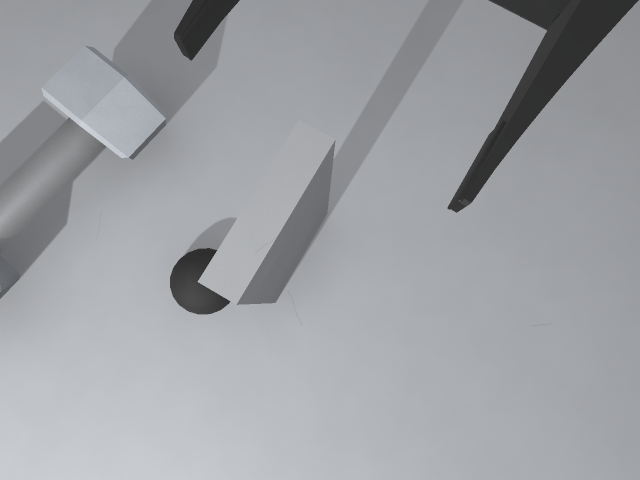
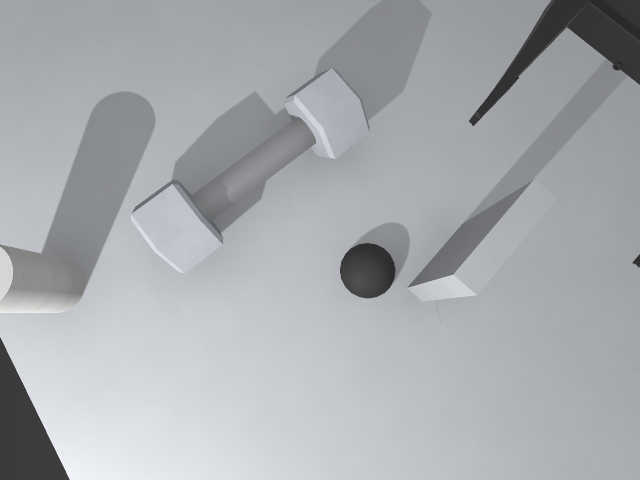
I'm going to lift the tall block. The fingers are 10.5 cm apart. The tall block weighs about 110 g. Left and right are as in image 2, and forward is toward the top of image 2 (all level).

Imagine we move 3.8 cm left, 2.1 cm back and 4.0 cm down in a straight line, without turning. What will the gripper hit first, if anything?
Nothing
